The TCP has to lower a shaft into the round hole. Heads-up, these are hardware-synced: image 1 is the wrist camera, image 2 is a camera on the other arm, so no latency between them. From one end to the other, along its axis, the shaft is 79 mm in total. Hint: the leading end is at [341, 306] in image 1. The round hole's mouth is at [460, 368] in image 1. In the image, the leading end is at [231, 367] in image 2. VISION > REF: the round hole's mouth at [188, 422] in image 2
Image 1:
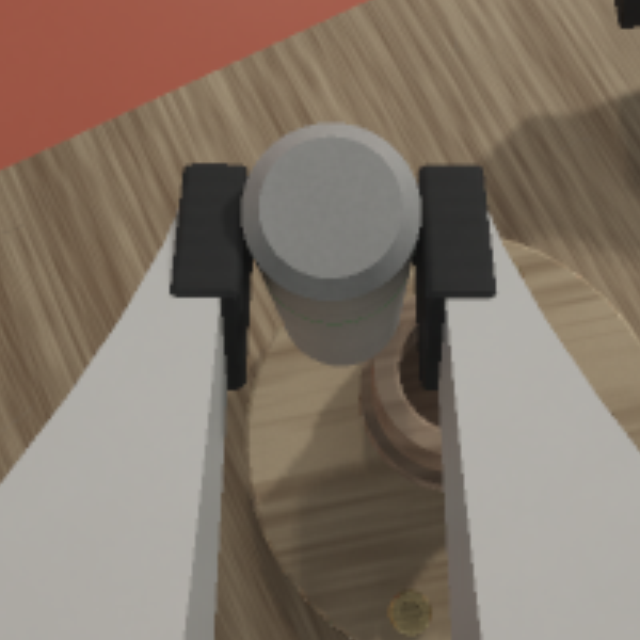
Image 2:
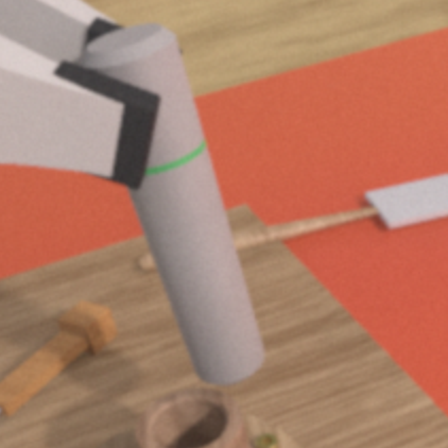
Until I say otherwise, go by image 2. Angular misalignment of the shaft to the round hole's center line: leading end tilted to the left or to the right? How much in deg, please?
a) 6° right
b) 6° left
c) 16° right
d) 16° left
a

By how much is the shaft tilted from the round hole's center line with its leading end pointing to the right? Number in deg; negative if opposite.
6

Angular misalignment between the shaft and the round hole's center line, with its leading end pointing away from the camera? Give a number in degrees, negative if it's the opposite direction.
-2

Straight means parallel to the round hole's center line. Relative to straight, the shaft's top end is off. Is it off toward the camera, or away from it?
away

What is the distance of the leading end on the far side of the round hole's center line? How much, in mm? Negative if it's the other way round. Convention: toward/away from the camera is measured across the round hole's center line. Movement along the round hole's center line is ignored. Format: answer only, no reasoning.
15

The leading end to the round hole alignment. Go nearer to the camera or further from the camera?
Nearer

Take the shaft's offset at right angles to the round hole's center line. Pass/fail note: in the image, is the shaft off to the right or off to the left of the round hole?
Off to the right

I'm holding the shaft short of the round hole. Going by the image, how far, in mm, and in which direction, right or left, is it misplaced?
14 mm, right
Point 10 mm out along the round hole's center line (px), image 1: [465, 355]
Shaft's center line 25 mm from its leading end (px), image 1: [338, 282]
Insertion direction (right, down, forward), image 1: [0.02, 0.41, 0.91]
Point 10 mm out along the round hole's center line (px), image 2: [180, 392]
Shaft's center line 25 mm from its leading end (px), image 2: [204, 285]
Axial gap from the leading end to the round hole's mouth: 2 mm
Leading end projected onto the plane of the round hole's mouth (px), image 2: [232, 373]
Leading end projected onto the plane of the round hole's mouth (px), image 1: [341, 309]

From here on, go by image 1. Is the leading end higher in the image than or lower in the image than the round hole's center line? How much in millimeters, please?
9 mm higher

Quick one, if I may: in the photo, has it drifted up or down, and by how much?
Up, 9 mm

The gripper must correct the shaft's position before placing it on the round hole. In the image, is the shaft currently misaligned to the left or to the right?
To the left

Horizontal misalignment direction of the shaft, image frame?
left
